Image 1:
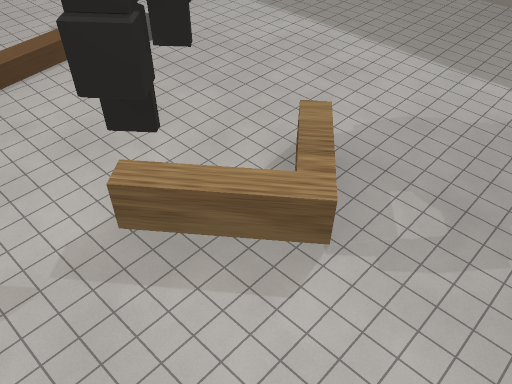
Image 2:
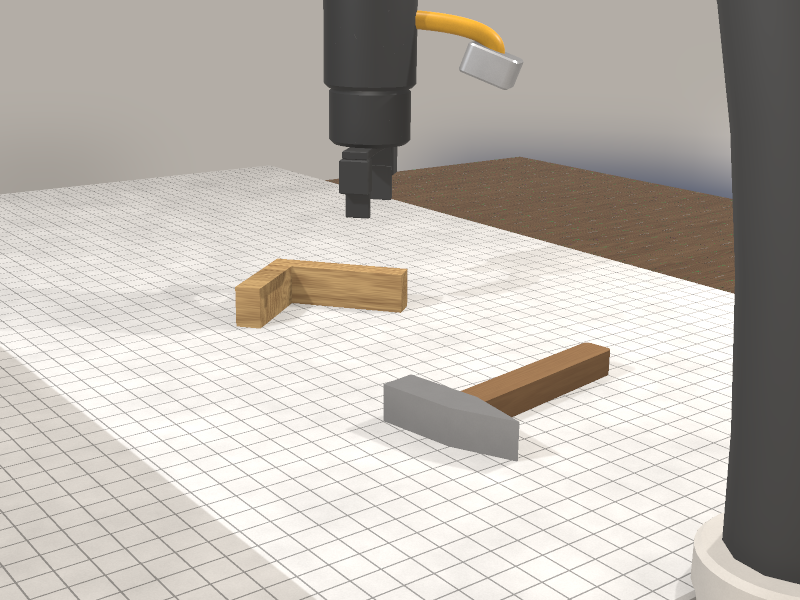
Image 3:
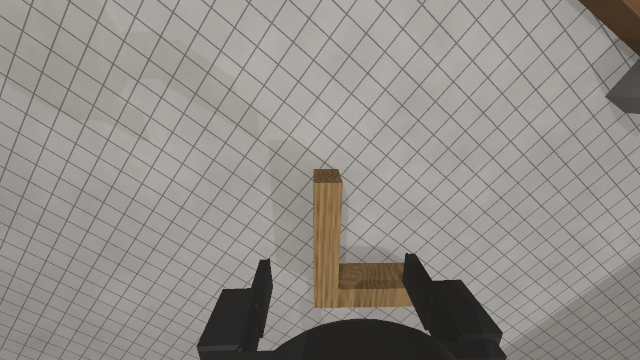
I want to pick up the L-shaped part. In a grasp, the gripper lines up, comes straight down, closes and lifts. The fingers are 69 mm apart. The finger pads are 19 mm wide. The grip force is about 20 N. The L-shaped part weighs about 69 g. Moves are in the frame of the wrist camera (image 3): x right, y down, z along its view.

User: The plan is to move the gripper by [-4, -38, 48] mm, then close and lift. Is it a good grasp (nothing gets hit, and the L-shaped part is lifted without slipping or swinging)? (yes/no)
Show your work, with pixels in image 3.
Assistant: Open fingertips: [280, 193] and [375, 190]
Their height above the table: 25 mm
Way in: clear.
The fingers overlap it by 7 mm from their tips.
Width at the pads: 20 mm
Once gripped, the pads press on it head-on.
Weight: about 69 g
Center of mass: [345, 257], 67 mm horizontally from the middle of where it's gripped
The pads can hold that.
Answer: yes
